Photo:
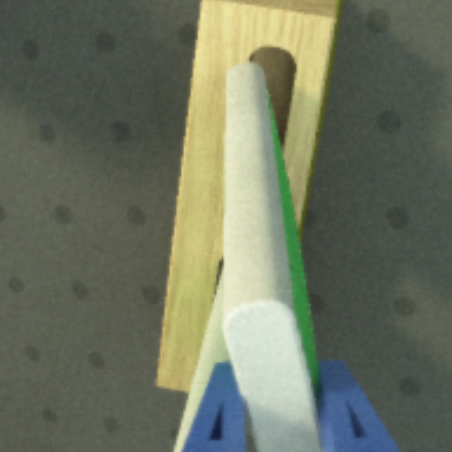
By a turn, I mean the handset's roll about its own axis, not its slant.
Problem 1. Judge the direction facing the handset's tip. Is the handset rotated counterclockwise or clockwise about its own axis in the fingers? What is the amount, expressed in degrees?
14° clockwise
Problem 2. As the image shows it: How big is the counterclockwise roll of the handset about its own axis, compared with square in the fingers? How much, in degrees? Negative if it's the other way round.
14
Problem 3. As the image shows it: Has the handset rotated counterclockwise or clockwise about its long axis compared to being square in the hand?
Counterclockwise
